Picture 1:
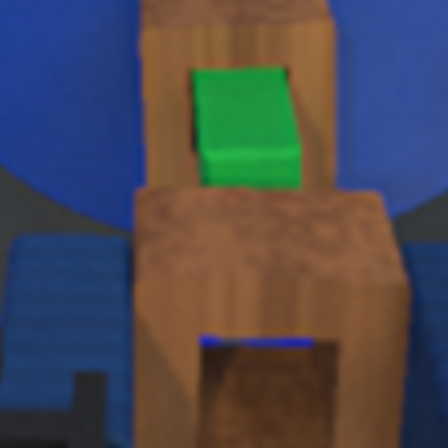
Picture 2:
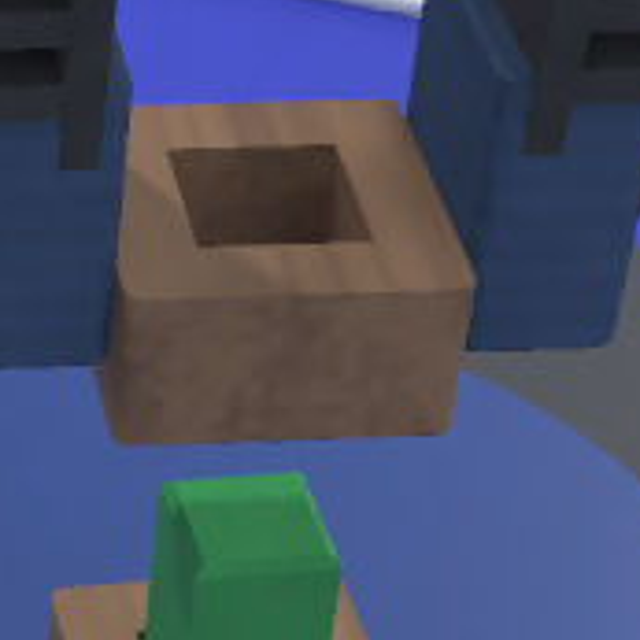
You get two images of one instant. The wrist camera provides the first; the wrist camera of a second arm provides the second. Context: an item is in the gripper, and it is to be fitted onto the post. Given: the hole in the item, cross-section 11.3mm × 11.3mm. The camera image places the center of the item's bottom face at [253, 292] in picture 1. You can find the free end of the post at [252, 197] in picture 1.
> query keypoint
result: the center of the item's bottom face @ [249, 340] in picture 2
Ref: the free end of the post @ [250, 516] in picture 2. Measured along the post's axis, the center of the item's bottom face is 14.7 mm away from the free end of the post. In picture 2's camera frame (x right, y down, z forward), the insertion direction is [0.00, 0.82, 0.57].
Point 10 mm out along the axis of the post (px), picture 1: [262, 265]
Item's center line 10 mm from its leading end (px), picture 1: [264, 379]
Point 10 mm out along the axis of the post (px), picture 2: [265, 403]
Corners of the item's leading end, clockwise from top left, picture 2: [61, 251], [375, 241], [454, 437], [112, 450]
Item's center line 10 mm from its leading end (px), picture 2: [265, 217]
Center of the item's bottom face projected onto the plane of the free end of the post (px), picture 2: [229, 509]
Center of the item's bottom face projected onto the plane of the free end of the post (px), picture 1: [239, 189]

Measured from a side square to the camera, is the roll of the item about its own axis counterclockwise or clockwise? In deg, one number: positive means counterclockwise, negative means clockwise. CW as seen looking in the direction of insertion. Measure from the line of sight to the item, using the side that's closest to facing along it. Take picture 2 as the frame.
+15

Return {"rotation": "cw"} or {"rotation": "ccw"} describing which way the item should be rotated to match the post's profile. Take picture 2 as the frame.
{"rotation": "ccw"}

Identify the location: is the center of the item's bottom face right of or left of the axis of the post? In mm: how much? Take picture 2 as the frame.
2 mm left

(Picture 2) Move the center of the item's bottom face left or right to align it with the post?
Right
